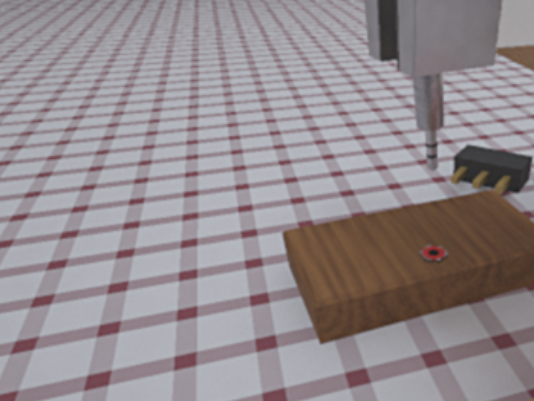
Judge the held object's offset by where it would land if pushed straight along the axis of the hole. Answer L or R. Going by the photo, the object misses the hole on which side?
L

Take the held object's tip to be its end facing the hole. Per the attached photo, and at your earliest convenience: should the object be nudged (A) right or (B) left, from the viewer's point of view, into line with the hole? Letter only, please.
A

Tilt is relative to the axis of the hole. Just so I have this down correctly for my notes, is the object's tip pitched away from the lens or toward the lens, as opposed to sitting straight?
Away

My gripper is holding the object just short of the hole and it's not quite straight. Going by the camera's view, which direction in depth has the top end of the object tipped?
Toward the camera

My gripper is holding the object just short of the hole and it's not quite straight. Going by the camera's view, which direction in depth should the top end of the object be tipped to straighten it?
Away from the camera

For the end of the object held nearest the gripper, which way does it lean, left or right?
left

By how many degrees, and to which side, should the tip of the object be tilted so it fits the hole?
4° to the left
